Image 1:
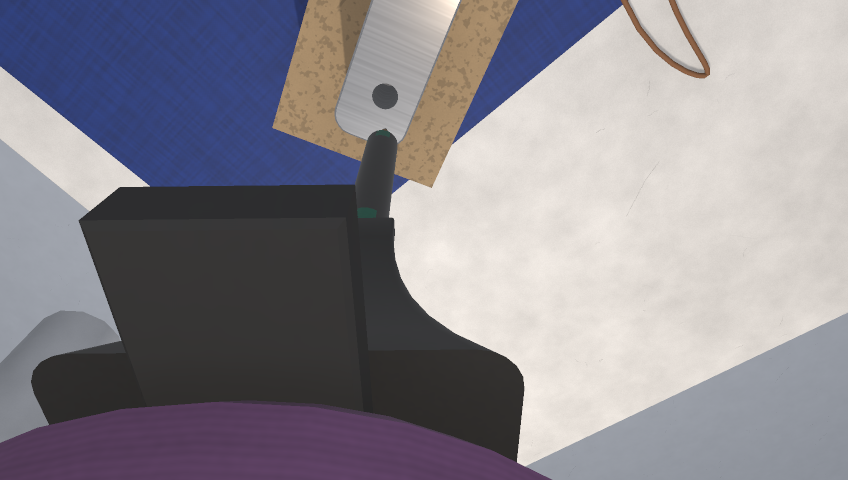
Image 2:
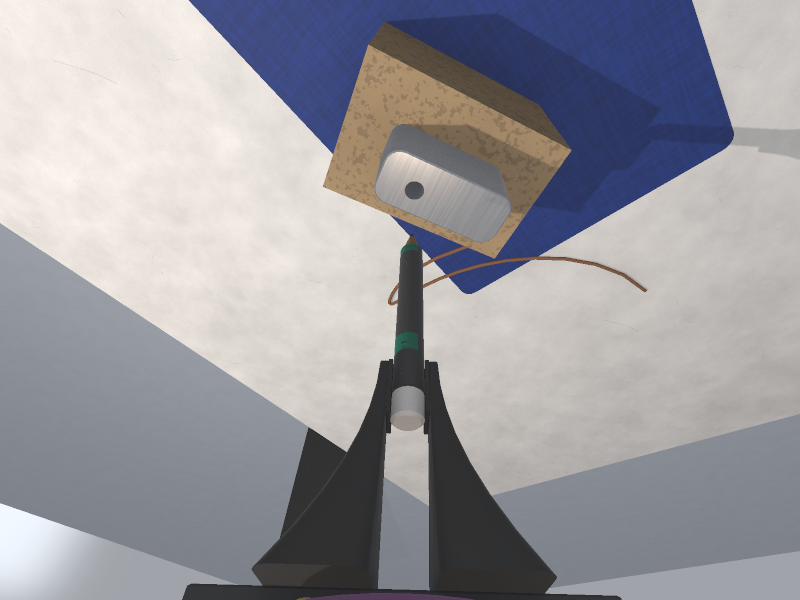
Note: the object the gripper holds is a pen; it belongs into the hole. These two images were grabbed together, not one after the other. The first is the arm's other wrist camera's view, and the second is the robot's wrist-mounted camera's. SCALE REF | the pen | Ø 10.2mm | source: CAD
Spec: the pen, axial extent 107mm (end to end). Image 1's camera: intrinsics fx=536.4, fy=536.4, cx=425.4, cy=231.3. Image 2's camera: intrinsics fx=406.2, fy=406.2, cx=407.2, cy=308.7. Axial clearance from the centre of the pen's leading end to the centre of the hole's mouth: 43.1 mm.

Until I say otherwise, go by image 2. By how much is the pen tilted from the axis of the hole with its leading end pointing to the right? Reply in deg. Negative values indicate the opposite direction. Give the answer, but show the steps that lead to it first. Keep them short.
Leading end at [412, 234]
50 mm back along its center line: [410, 299]
If it were straight, that would be at [407, 299]
The difference has a component of 2.8 px to the right
At about 2.51 px/mm, that's 2.8 / 2.51 = 1.1 mm
Its back end leans asin(1.1 / 50) = 1° that way, so its leading end points to the left
Answer: -1

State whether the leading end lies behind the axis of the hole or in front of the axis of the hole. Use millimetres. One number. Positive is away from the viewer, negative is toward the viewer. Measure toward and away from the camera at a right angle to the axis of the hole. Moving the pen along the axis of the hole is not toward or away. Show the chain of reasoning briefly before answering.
Image 2: leading end at [412, 234], hole at [414, 190]
Image 1: leading end at [385, 129], hole at [385, 96]
Let g be the gap along the axis, d the offset away from image 2's camera, and s the offset to the right in image 2
s ≈ 0.3 mm
In image 2 it looks 20.6 mm out along the axis: 0.42 g + 0.91 d = 20.6
In image 1 it looks 2.6 mm across the axis (right is positive): 0.97 d - 0.23 s = 2.6
Solving: g = 43.1 mm, d = 2.8 mm
Answer: 2.8
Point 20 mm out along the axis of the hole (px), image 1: [381, 110]
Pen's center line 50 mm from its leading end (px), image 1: [373, 186]
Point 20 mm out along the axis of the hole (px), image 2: [413, 207]
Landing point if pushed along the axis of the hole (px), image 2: [414, 195]
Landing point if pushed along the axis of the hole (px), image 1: [391, 95]
